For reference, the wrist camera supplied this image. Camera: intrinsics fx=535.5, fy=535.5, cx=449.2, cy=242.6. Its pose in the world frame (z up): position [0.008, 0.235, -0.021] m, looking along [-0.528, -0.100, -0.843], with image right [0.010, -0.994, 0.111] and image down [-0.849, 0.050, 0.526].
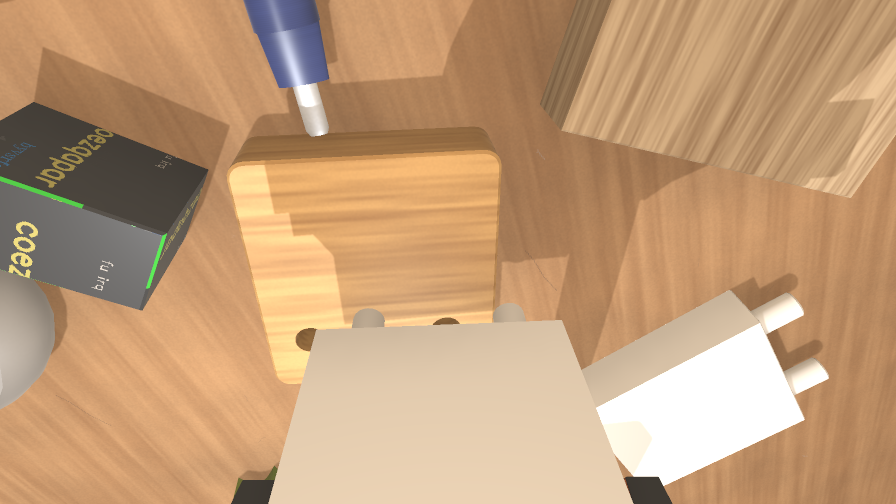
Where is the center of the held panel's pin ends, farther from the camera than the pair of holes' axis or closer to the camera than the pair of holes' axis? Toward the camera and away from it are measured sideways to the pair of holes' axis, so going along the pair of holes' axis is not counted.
Closer
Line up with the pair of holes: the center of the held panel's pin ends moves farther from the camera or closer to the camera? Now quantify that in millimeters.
Farther, 7.8 mm
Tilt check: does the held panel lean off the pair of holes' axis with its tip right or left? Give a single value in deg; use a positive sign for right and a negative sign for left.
3
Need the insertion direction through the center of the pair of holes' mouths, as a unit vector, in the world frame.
[0.00, 0.00, -1.00]
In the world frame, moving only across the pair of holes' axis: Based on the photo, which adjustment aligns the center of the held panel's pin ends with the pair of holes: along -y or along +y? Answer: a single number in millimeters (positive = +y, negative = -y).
17.4
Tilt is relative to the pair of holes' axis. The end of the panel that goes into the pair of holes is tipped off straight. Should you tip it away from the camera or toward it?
toward
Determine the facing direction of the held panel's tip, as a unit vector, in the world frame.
[-0.06, -0.06, -1.00]
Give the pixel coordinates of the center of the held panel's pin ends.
(438, 317)
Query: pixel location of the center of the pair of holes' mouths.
(379, 334)
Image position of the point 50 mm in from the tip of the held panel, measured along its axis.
(446, 462)
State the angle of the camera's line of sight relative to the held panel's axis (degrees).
36°
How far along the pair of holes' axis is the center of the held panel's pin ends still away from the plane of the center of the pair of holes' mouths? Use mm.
3.6 mm
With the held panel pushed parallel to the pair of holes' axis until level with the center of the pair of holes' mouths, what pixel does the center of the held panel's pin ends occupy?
(437, 309)
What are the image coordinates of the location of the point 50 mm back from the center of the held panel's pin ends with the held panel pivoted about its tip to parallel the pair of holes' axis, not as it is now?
(461, 472)
